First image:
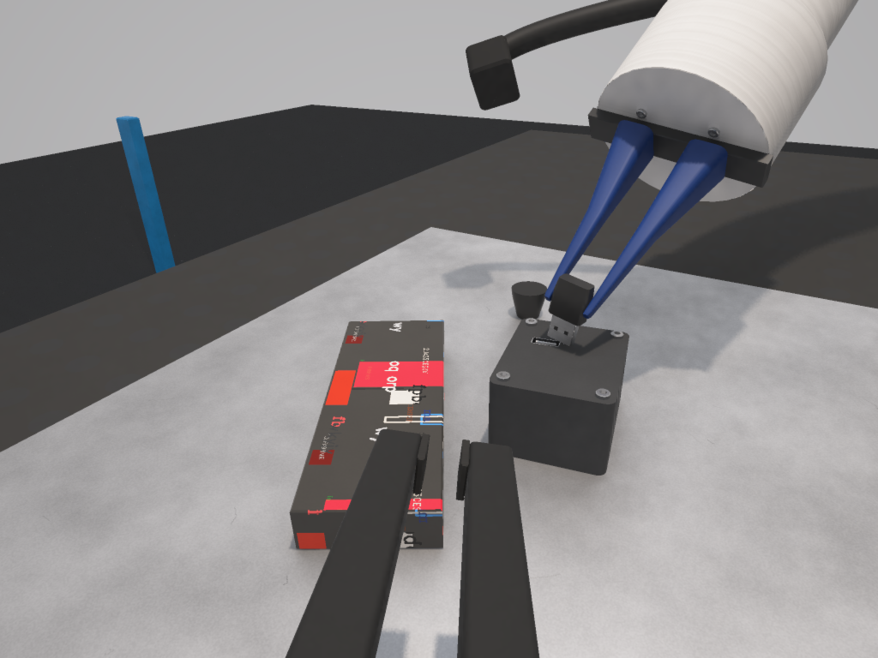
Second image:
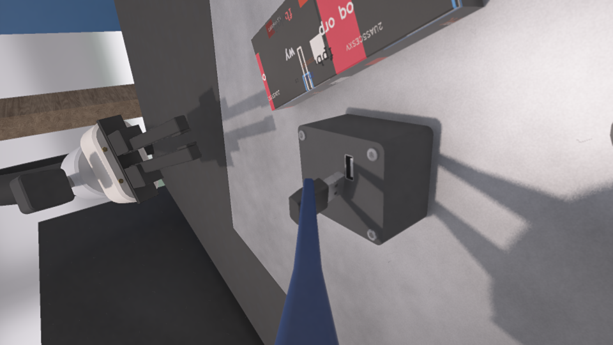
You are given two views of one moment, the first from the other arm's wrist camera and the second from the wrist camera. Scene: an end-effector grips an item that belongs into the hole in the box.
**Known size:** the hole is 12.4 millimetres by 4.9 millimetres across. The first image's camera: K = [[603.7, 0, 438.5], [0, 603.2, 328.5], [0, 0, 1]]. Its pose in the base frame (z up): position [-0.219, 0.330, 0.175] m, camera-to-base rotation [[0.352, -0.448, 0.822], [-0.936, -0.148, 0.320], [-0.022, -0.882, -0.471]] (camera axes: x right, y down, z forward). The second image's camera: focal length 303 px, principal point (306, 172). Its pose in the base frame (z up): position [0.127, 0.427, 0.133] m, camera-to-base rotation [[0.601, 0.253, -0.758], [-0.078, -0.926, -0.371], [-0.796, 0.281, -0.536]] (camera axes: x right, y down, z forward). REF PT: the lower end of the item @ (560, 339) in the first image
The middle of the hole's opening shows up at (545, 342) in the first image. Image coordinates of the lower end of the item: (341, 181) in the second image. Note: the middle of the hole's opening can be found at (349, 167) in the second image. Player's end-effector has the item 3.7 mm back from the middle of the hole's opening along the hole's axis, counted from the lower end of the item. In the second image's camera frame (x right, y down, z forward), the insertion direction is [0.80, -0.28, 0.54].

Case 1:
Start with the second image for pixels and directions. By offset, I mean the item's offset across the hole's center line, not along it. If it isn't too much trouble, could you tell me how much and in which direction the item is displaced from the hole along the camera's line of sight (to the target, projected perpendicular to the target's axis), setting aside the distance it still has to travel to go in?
5.4 mm away from the camera

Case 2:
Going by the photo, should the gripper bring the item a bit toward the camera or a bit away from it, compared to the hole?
A bit toward the camera, 5.4 mm.

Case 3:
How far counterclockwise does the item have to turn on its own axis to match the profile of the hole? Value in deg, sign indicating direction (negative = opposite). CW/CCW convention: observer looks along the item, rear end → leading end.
+19

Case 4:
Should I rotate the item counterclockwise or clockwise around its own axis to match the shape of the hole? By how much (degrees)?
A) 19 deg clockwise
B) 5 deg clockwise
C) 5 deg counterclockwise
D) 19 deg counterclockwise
D

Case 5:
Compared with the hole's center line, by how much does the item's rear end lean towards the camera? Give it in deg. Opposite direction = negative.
-4

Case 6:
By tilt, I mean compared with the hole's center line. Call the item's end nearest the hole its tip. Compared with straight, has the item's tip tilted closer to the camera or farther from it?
Closer to the camera.

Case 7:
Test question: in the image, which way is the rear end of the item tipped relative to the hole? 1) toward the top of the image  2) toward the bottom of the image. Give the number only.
2
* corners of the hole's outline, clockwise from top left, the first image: (533, 337), (560, 341), (558, 346), (531, 342)
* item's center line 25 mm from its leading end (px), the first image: (574, 291)
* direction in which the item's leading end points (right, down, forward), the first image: [-0.14, 0.85, 0.51]
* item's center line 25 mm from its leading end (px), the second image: (302, 206)
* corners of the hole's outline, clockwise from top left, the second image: (345, 154), (352, 156), (353, 180), (346, 178)
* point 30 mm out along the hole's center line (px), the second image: (299, 186)
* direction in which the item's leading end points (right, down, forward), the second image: [0.77, -0.43, 0.48]
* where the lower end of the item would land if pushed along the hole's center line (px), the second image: (346, 179)
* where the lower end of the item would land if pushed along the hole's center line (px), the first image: (559, 346)
